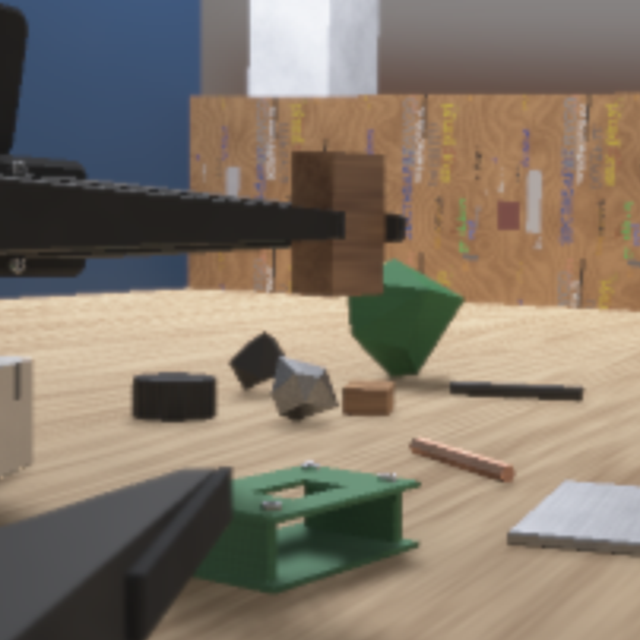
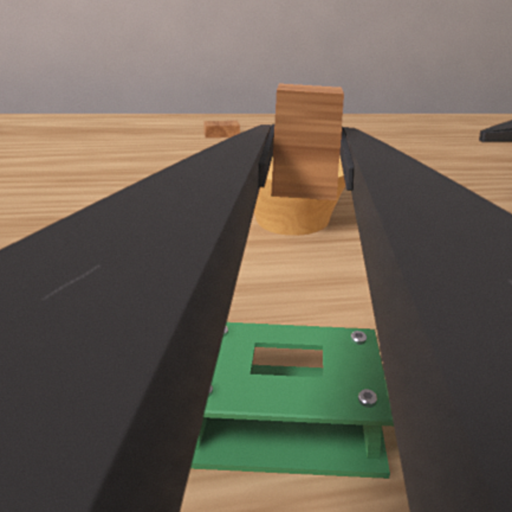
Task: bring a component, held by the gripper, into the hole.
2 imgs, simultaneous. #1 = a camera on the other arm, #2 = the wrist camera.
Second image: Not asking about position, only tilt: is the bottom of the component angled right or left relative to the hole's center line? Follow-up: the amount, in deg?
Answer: 1° left
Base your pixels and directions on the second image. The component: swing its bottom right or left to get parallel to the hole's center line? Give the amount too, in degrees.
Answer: 1° right
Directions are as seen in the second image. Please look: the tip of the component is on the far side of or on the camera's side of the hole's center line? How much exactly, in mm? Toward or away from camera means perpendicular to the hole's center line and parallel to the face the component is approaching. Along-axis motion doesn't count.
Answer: 11.4 mm to the far side
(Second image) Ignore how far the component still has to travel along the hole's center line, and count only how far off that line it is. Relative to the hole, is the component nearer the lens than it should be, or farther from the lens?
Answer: Farther
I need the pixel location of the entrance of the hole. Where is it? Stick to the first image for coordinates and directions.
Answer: [298, 488]
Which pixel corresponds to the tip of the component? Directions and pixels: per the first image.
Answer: [338, 294]
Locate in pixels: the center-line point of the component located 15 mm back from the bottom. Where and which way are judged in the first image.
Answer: [338, 221]
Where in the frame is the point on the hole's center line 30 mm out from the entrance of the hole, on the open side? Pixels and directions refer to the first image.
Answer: [301, 350]
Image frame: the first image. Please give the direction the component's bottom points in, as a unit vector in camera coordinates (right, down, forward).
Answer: [-0.02, 0.99, 0.12]
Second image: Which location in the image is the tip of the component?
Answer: [303, 191]
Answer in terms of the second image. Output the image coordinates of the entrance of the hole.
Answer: [287, 359]
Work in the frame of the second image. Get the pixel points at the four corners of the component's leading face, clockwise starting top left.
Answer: [273, 182], [334, 186], [336, 200], [270, 196]
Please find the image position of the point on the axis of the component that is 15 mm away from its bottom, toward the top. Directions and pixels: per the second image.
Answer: [307, 138]
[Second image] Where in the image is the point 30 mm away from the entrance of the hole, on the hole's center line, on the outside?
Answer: [291, 254]
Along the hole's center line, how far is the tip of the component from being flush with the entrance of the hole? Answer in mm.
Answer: 42.7 mm
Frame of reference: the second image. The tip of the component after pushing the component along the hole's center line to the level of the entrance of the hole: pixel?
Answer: [298, 331]
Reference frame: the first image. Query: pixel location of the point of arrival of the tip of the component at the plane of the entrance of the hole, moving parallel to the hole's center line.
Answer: [334, 497]
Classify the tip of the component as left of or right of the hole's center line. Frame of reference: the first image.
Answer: Right
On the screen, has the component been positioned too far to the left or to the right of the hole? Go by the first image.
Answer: It has been positioned too far to the right.
